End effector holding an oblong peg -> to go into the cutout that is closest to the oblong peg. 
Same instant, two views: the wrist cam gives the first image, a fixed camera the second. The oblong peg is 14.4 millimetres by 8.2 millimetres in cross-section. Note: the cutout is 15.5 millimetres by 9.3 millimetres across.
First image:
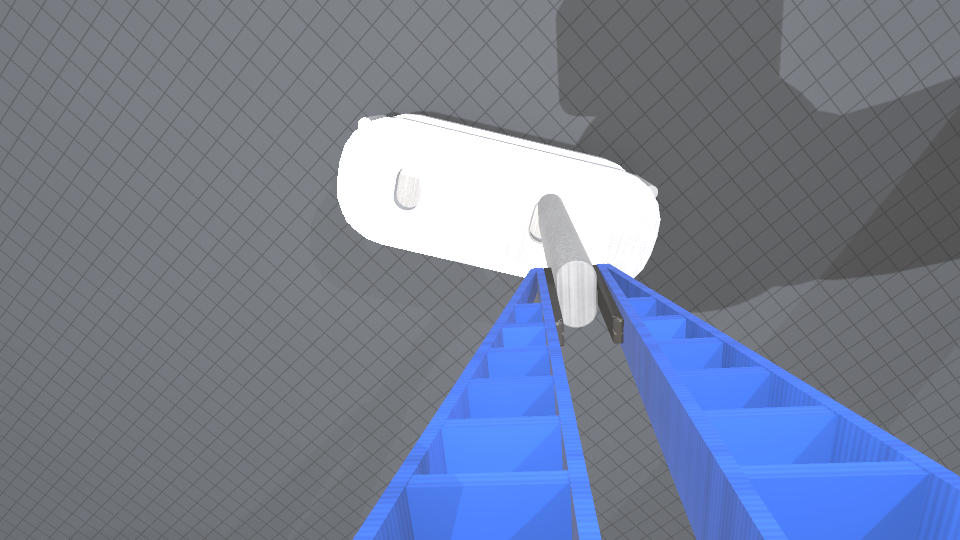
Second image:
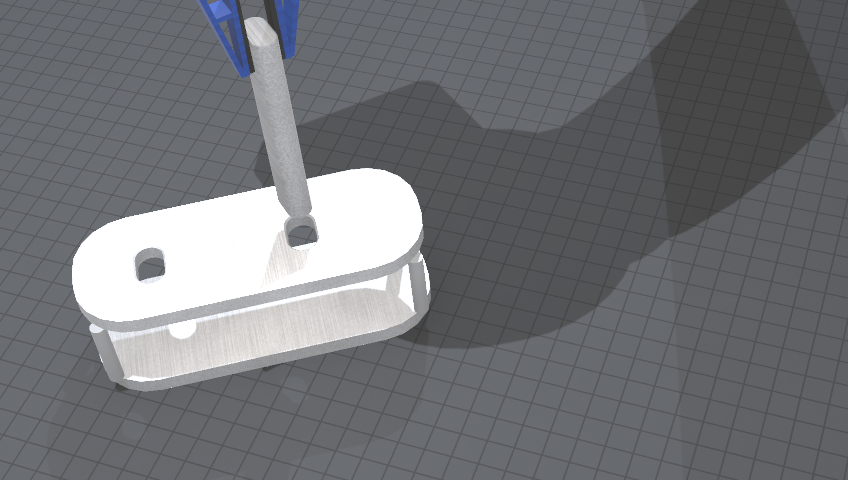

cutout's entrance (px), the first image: (545, 221)
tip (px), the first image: (550, 214)
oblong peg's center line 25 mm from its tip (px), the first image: (556, 234)
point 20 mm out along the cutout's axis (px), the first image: (549, 236)
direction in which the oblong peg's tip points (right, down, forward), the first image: [0.06, -0.33, 0.94]
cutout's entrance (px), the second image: (301, 231)
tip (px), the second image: (295, 203)
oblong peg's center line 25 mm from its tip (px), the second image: (283, 147)
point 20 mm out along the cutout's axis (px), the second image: (292, 188)
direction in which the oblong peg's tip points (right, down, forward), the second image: [0.08, 0.67, 0.74]
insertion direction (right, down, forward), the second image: [0.08, 0.67, 0.74]
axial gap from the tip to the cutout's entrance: 8.6 mm
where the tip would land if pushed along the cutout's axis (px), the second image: (298, 221)
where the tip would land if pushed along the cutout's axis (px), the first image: (548, 209)
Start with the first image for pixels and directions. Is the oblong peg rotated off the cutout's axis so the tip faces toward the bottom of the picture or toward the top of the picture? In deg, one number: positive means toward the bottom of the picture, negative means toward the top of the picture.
0
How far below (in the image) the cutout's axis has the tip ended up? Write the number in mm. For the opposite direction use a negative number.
-4.4
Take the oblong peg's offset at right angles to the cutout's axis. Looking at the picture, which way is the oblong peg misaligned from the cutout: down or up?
Up
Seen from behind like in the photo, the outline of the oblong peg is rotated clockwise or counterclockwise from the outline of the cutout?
counterclockwise
